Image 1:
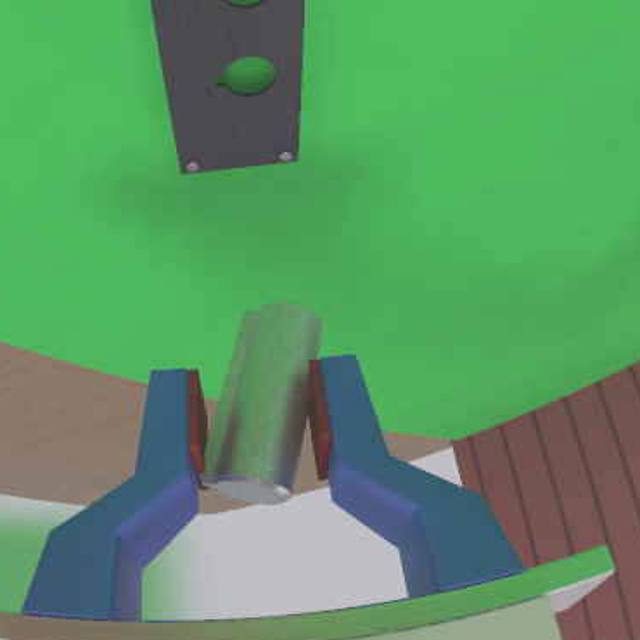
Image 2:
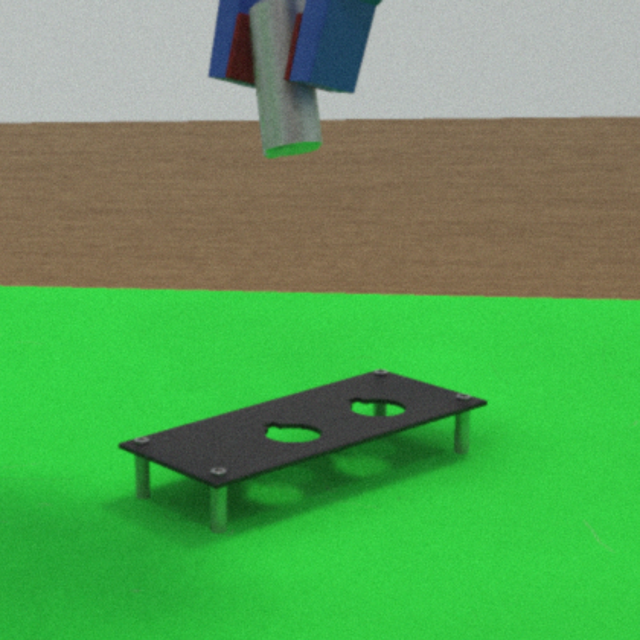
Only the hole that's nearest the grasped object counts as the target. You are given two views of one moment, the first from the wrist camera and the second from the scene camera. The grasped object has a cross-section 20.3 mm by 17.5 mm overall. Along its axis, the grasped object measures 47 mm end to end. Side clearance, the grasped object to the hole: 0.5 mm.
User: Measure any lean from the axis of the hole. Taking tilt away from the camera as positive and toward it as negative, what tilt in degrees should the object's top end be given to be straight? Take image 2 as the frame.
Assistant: -20°
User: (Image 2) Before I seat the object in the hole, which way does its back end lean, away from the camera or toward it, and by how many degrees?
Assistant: Away from the camera, by 20 degrees.
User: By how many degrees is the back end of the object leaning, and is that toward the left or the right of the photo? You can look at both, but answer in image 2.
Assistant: 7°, toward the left.
